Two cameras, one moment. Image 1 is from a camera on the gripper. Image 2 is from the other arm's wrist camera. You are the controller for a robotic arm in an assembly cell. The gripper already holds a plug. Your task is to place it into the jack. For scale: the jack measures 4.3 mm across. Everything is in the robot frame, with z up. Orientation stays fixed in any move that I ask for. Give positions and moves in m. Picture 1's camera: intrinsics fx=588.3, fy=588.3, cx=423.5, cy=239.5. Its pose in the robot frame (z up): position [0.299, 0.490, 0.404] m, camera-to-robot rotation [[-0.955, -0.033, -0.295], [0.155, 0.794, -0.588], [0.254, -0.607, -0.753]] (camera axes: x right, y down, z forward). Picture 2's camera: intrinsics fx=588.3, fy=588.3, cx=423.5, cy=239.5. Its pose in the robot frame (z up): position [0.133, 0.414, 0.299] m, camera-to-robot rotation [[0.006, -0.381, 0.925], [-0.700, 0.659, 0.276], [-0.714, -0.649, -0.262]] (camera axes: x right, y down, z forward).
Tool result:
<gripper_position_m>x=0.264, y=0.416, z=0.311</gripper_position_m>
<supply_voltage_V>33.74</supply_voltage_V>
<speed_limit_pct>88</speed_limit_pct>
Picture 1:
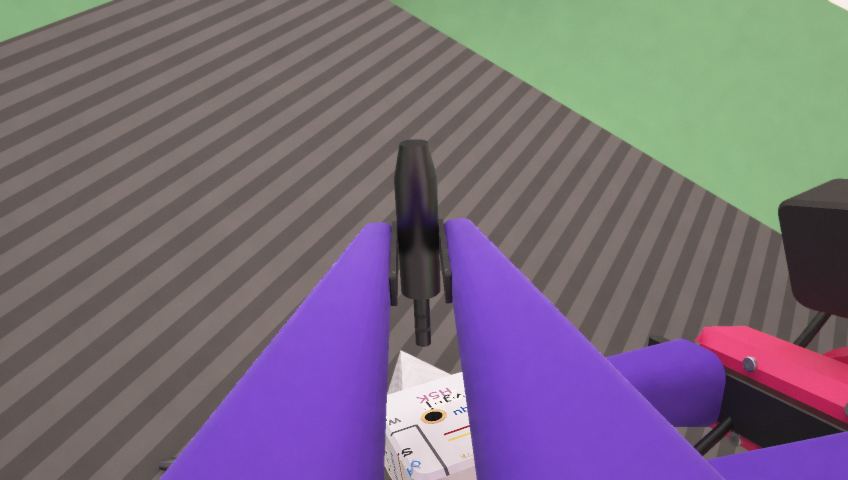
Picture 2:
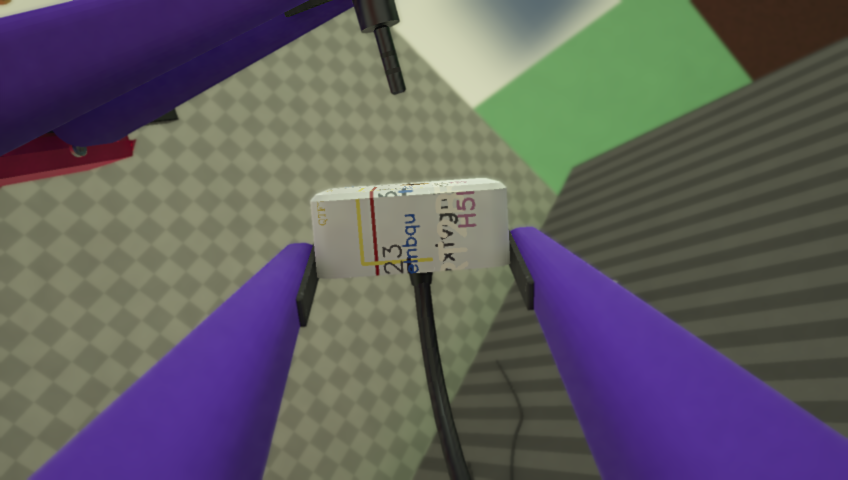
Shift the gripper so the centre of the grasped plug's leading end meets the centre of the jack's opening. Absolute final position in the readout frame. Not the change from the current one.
x=0.259, y=0.427, z=0.296
